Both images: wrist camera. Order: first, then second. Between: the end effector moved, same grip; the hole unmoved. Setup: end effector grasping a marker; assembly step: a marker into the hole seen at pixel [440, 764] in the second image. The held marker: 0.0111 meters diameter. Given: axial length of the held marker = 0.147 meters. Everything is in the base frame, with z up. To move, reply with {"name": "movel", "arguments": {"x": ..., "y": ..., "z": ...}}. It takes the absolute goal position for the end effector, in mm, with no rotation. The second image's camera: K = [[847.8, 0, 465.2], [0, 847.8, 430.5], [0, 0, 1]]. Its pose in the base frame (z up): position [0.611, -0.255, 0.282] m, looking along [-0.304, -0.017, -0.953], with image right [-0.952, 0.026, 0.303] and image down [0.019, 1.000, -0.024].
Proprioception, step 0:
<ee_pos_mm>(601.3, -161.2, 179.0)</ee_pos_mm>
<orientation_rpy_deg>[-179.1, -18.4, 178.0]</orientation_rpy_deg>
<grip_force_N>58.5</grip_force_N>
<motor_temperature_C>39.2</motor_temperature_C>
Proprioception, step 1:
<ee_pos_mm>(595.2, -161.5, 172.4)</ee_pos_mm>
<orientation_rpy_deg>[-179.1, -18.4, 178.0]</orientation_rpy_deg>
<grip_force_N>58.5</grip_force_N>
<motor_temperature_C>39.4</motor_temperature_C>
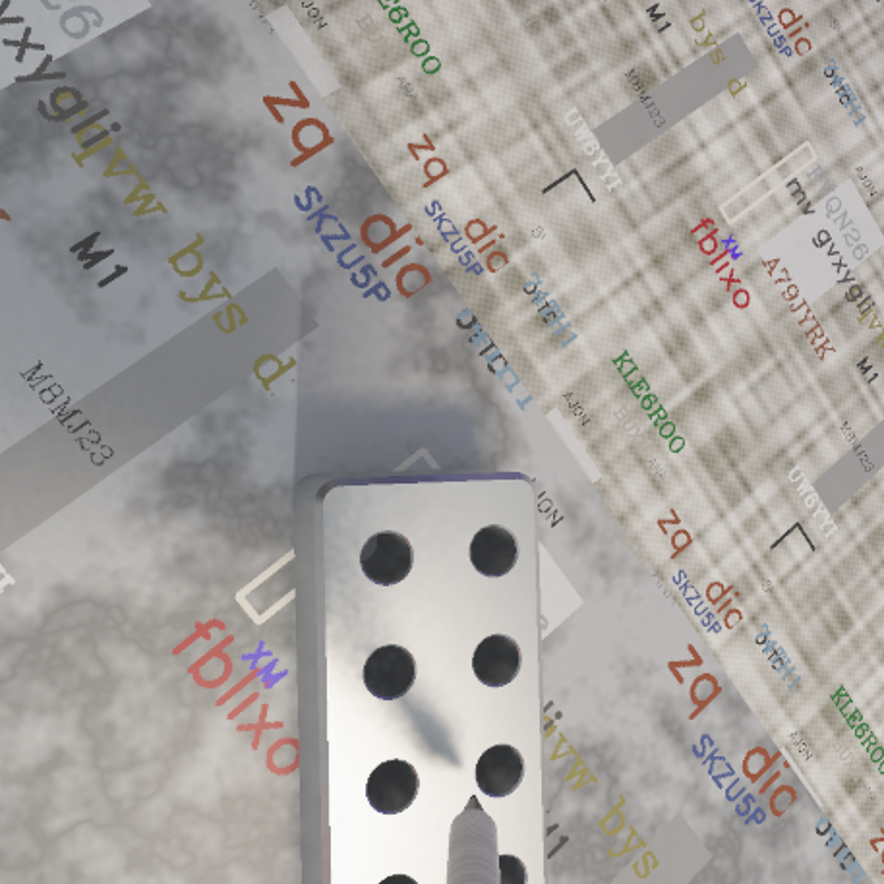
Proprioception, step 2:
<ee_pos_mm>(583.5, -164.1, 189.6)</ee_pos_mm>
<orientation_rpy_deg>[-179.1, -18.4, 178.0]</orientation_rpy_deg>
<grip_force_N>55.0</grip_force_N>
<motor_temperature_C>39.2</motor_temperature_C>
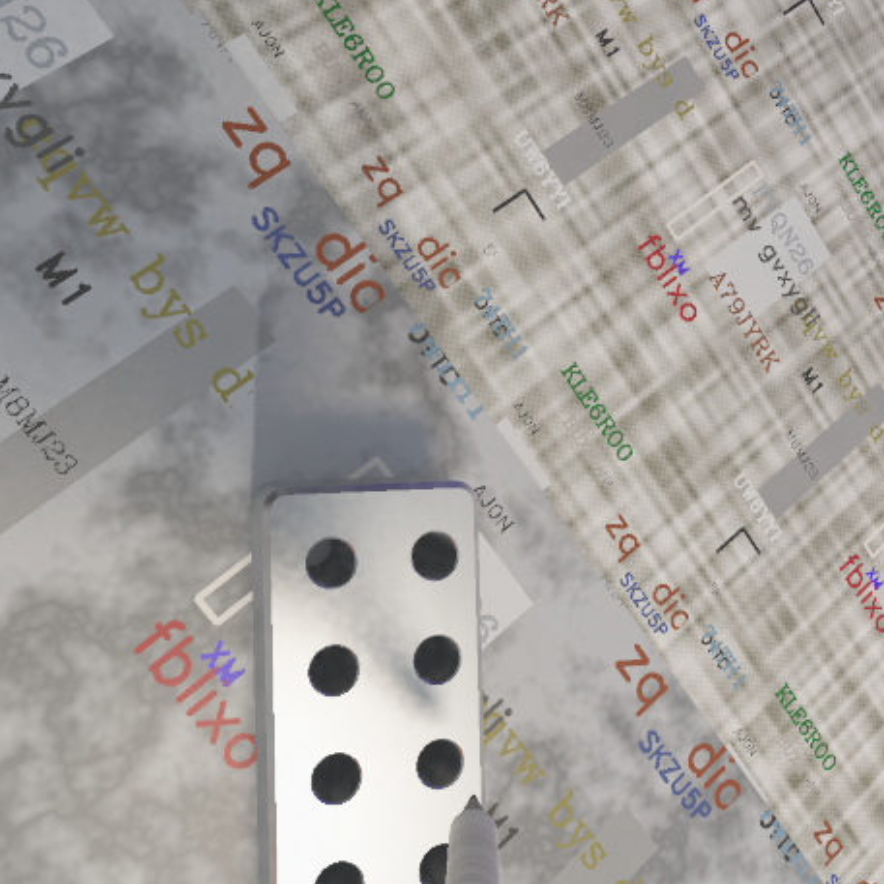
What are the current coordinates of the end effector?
(583.5, -164.1, 189.6)
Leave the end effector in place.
{"name": "movel", "arguments": {"x": 583.5, "y": -164.1, "z": 189.6}}
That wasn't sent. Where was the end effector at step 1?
(595.2, -161.5, 172.4)
